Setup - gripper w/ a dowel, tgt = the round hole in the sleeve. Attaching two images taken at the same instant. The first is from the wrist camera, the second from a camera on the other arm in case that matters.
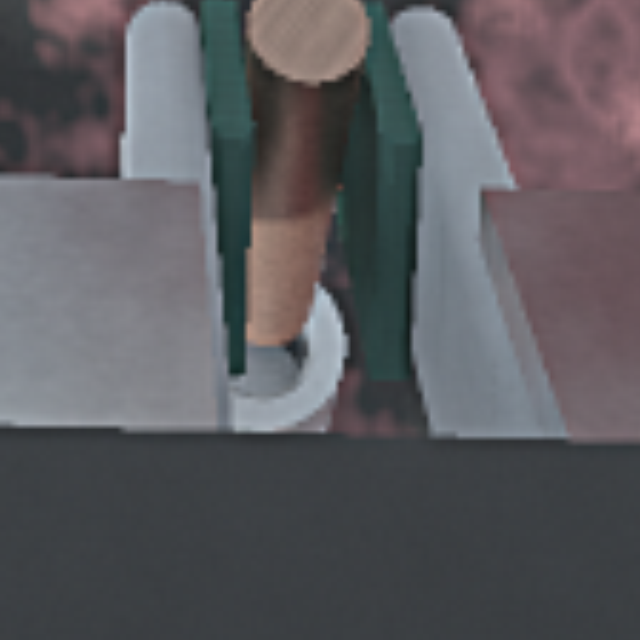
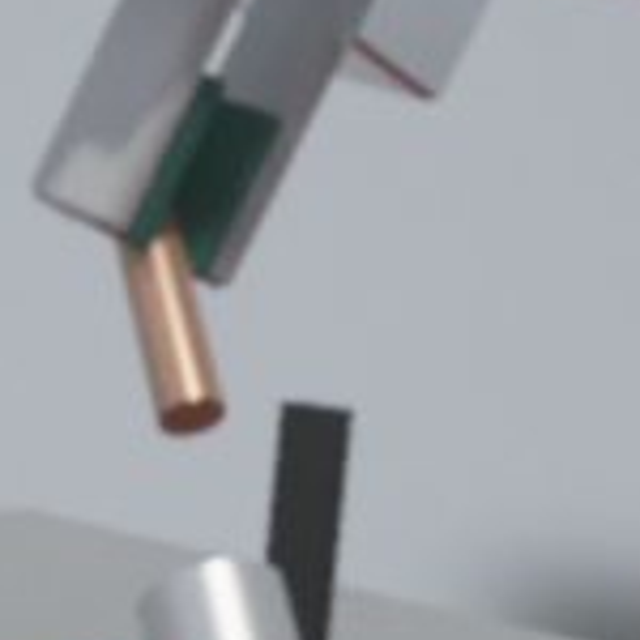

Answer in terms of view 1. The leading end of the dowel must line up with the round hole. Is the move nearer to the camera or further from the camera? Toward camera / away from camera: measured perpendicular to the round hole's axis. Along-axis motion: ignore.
further
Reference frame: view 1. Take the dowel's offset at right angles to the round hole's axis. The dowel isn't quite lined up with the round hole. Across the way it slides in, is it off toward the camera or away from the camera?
toward
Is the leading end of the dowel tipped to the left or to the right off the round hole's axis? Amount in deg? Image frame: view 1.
0°
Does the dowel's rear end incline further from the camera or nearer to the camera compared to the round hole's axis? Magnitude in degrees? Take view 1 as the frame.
0°
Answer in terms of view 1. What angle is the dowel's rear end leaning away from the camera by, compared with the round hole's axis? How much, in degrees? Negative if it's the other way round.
0
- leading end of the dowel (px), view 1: (265, 297)
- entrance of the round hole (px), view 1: (259, 340)
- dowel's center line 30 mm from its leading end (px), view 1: (300, 75)
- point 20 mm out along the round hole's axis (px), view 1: (279, 221)
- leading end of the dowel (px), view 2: (192, 417)
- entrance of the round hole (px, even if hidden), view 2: (209, 595)
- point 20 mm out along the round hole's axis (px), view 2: (161, 398)
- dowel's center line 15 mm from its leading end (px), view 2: (158, 282)
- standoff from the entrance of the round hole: 16 mm
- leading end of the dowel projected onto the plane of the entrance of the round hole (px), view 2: (232, 577)
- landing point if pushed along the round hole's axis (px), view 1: (250, 386)
